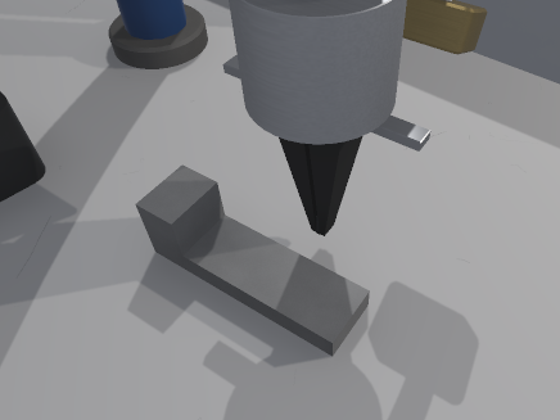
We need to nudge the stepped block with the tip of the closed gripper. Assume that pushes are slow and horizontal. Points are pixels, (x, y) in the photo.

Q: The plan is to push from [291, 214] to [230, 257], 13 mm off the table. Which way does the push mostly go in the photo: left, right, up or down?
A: left

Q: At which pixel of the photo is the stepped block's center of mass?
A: [235, 253]

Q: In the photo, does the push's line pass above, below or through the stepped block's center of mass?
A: Through it

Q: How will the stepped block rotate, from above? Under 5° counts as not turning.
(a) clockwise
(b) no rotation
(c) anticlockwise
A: b
